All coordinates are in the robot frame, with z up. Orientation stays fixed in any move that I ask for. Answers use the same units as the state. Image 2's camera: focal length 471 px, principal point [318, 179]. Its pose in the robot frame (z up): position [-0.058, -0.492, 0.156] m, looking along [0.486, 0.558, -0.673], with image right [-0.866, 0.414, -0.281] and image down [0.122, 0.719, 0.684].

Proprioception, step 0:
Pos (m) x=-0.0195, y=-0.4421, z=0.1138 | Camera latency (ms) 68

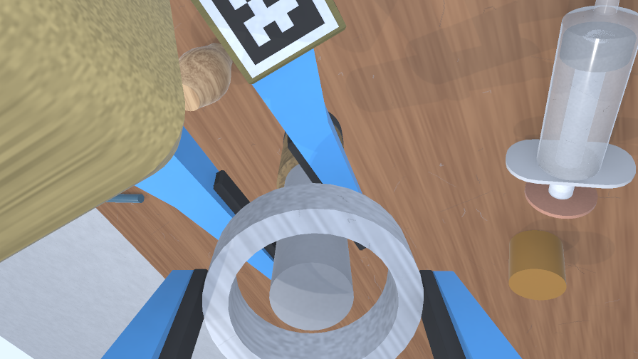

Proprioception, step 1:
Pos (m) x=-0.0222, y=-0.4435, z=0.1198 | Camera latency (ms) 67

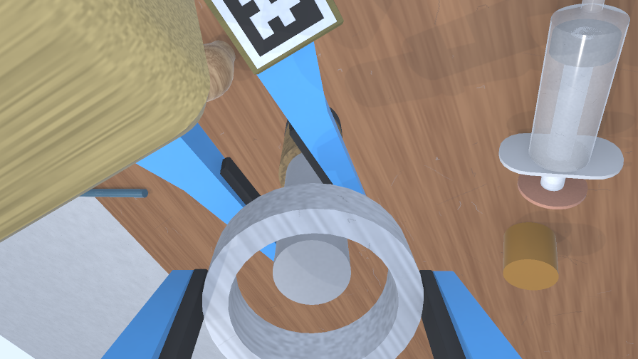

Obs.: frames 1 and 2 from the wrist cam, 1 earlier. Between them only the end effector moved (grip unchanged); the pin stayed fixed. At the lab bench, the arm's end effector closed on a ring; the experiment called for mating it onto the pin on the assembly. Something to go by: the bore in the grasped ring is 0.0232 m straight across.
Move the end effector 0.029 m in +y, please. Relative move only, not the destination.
x=0.0000, y=0.0290, z=0.0000
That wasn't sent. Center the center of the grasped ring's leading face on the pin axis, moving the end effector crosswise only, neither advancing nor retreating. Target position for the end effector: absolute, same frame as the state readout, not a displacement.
x=-0.0193, y=-0.4360, z=0.1227
